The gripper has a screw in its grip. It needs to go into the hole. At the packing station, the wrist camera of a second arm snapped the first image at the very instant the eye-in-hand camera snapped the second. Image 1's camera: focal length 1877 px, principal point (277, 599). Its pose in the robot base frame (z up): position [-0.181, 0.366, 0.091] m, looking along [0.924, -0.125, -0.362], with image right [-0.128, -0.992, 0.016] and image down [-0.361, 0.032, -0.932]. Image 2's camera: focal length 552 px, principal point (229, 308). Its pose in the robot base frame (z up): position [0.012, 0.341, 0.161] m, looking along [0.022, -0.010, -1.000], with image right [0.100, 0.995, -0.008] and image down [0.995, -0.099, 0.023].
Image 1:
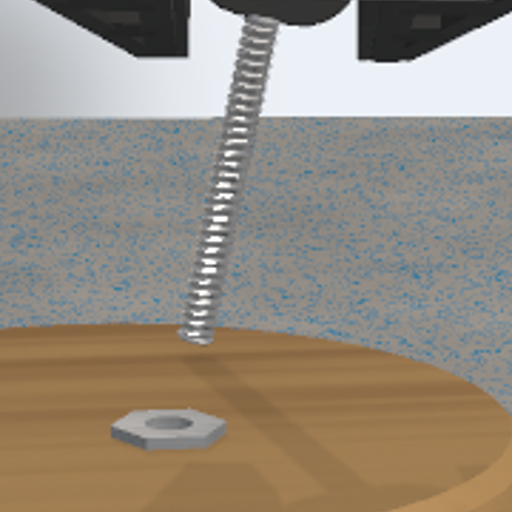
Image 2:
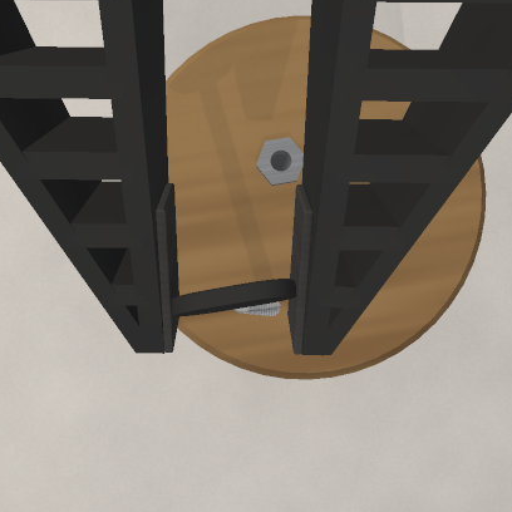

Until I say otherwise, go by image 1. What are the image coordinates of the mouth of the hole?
(168, 423)
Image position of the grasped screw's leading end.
(194, 339)
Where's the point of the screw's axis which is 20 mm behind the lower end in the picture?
(233, 154)
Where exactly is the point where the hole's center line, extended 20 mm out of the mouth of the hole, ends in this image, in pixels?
(167, 202)
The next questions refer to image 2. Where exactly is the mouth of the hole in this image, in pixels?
(281, 160)
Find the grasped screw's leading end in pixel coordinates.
(271, 307)
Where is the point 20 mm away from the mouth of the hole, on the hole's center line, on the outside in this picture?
(290, 132)
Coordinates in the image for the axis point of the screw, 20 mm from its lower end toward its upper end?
(256, 303)
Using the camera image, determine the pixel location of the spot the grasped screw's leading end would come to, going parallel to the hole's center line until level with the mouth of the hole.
(271, 306)
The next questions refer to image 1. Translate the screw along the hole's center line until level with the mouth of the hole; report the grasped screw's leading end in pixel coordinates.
(194, 344)
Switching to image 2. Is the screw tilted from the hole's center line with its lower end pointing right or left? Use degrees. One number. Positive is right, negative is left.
11.6
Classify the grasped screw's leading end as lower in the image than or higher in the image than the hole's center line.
lower
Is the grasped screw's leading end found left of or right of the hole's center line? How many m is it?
left, 0.0020 m
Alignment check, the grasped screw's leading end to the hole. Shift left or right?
right
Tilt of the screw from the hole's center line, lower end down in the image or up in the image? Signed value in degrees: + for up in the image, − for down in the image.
-2.9
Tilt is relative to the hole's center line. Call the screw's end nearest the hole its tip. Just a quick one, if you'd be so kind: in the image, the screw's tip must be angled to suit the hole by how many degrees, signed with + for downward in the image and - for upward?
-2.9°
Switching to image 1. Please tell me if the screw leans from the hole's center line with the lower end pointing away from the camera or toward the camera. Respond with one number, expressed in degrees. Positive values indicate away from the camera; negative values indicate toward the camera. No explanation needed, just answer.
3.2
